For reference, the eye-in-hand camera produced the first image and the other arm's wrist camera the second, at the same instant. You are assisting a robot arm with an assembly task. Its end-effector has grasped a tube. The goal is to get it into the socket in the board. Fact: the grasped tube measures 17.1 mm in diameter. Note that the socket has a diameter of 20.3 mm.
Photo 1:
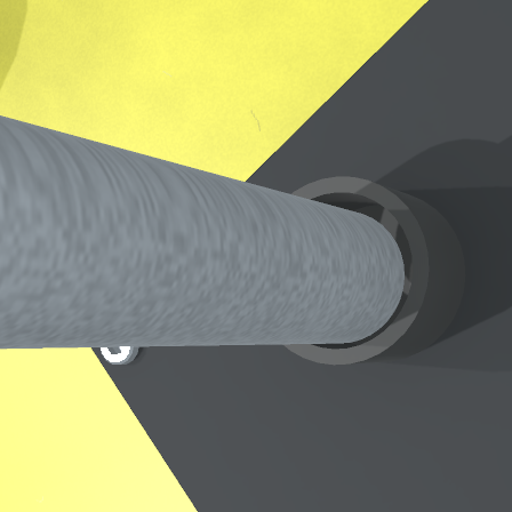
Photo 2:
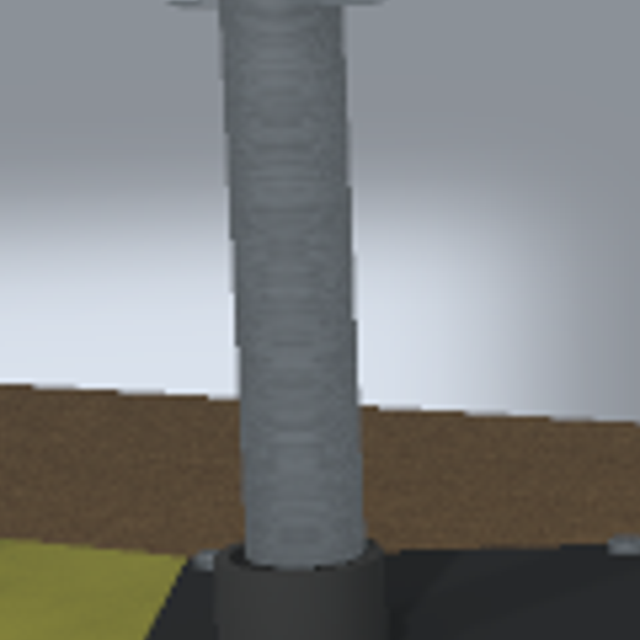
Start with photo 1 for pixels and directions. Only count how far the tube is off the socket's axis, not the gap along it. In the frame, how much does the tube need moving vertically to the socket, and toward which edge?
1 mm, toward the top edge
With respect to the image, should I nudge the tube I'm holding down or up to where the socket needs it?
up
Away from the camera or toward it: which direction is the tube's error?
Toward the camera.
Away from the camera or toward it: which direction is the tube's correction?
Away from the camera.
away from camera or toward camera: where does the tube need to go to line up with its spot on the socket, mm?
away from camera, 1 mm
